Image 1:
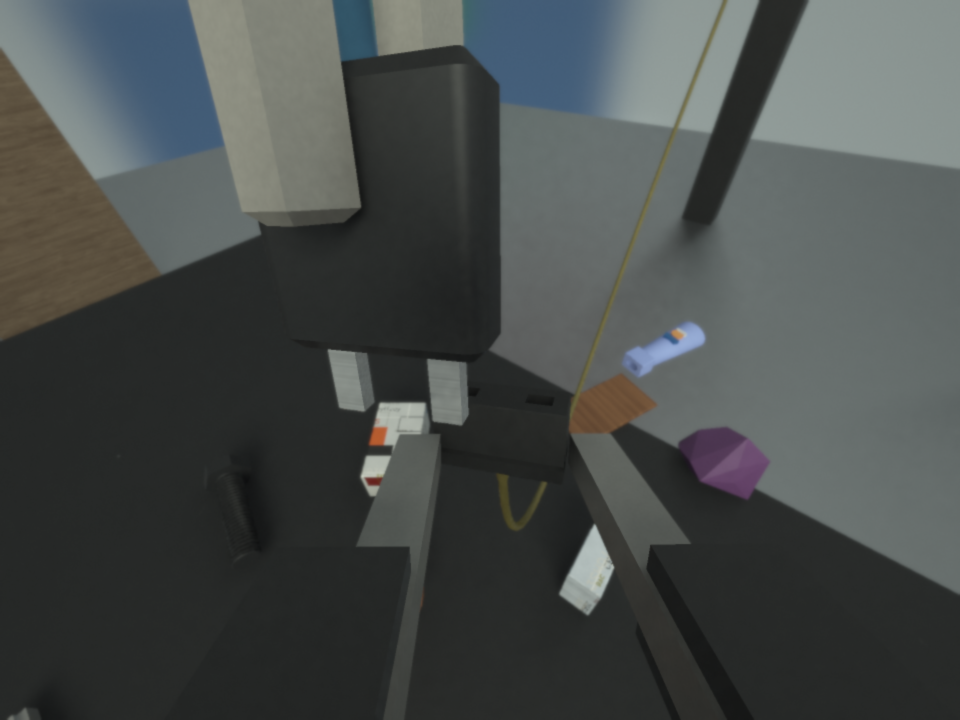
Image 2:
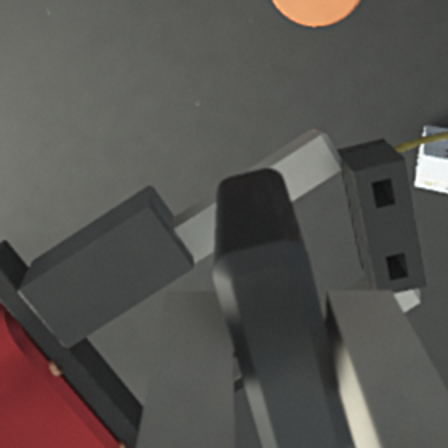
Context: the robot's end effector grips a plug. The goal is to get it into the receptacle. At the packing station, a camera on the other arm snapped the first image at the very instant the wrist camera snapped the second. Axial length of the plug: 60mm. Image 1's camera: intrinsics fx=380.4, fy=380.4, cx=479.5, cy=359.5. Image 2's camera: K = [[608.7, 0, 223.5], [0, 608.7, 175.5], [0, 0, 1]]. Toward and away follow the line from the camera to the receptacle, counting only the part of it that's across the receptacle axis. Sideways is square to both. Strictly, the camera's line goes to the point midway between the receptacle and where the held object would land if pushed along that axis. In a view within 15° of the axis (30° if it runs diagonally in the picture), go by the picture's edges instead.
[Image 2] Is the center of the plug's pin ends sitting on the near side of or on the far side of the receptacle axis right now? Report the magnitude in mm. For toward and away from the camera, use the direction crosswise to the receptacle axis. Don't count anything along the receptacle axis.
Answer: 19 mm to the near side

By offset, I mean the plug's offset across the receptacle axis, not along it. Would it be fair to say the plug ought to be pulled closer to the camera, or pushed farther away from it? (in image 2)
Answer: pushed

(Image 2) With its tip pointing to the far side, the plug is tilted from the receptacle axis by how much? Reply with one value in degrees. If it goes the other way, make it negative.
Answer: 0

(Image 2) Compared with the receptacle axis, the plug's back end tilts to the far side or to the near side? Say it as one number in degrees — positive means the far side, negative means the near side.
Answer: 0

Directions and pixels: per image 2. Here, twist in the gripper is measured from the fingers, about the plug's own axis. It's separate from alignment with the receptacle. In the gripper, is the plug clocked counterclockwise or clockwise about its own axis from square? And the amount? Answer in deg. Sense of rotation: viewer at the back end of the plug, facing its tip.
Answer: 14° counterclockwise

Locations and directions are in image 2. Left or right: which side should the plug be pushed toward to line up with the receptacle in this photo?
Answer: right
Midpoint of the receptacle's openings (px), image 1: (502, 395)
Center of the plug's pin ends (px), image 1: (402, 413)
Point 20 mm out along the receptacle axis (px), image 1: (501, 329)
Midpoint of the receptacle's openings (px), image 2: (390, 230)
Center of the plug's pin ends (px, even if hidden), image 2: (263, 228)
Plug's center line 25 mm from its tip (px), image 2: (271, 272)
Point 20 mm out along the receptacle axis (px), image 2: (412, 262)
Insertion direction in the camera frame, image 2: [0.00, -0.29, 0.96]
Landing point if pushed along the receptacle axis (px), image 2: (261, 212)
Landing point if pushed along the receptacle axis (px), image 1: (407, 456)
